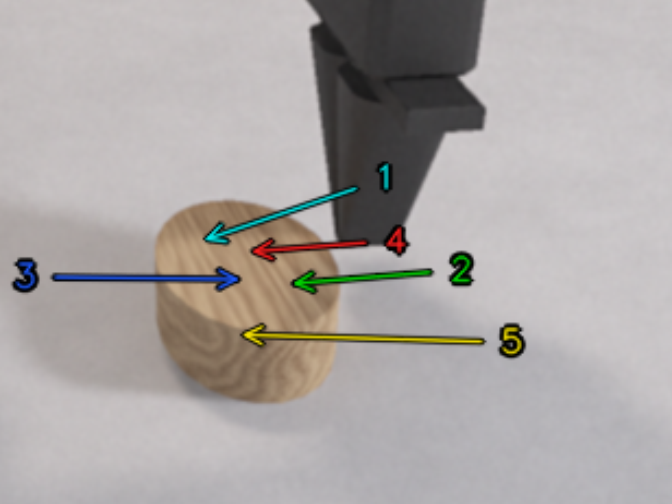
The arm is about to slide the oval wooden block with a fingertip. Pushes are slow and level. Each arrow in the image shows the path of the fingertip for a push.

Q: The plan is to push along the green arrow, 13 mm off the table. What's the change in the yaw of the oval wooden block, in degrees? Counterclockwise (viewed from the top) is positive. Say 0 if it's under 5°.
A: 0
